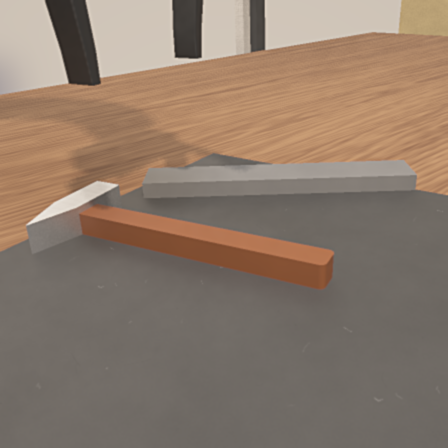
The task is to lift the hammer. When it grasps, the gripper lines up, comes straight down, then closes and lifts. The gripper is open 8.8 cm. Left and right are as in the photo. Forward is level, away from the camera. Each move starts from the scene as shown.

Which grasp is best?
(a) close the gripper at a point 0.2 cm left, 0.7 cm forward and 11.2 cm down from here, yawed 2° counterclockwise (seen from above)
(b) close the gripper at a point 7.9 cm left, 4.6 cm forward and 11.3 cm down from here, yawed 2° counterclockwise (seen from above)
(a)
